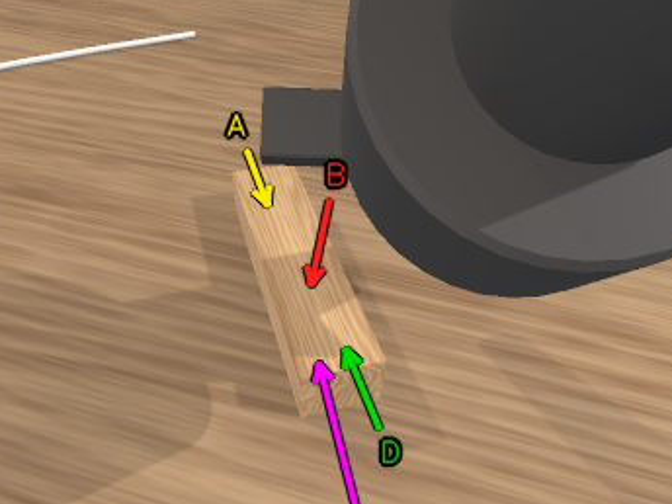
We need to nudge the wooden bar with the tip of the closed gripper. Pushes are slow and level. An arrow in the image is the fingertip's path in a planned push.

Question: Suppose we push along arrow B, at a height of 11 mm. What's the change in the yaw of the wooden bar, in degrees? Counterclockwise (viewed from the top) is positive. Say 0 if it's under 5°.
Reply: 0
